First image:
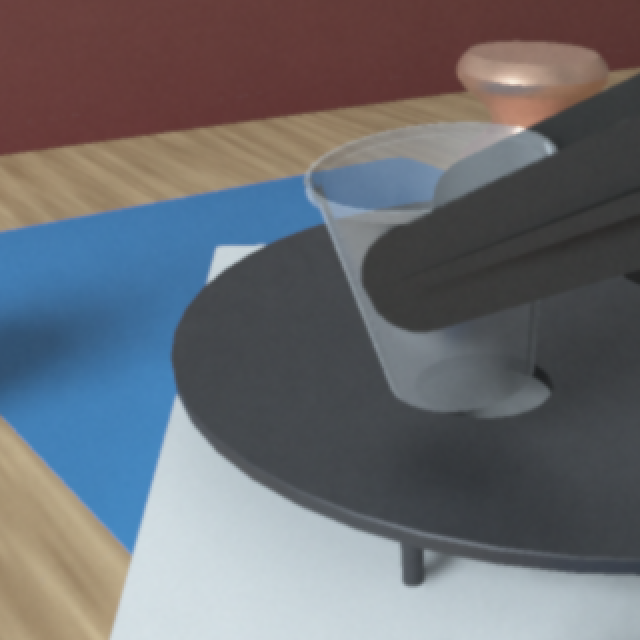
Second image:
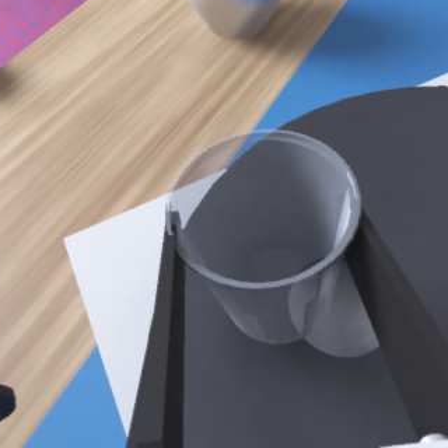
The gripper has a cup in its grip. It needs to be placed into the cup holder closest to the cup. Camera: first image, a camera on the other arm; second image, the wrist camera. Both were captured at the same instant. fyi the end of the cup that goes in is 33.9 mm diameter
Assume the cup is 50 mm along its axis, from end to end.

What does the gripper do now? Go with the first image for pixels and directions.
Tilt the cup's tail end 6° right and 4° farther from the camera, pivoting on its bottom. Move the cup 5.4 mm right and 21.6 mm farther from the camera. Then slide it straight in.
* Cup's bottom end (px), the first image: (462, 371)
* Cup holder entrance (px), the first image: (484, 383)
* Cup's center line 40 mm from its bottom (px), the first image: (438, 208)
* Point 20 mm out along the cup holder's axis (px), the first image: (484, 312)
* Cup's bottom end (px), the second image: (277, 292)
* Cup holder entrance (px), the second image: (340, 303)
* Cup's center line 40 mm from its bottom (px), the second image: (264, 220)
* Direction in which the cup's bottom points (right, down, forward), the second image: [0.16, 0.73, 0.67]
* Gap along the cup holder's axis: 14.6 mm
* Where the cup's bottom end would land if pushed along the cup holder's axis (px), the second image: (276, 310)
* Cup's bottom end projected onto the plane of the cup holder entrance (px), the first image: (462, 425)
